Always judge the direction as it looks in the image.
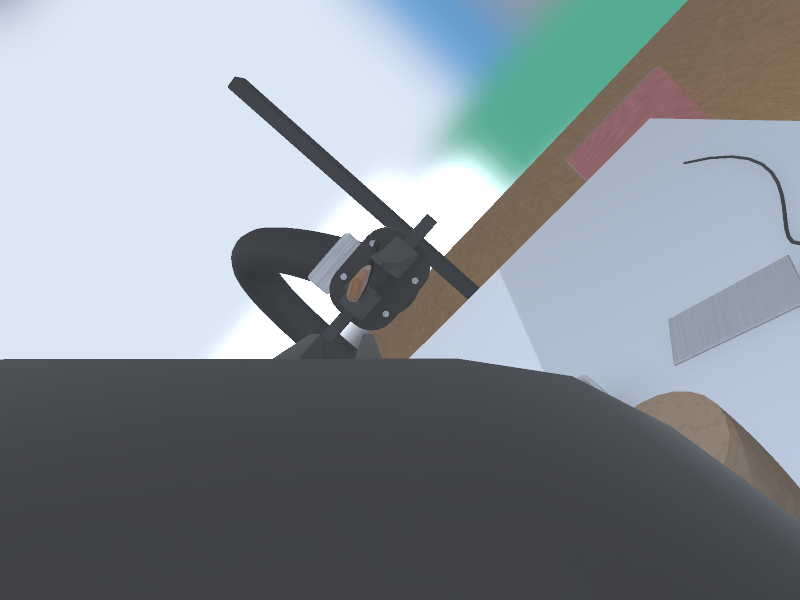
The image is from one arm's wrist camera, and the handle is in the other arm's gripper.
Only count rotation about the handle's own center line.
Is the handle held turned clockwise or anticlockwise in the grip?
Anticlockwise
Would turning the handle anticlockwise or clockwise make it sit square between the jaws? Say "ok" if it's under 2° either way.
Clockwise
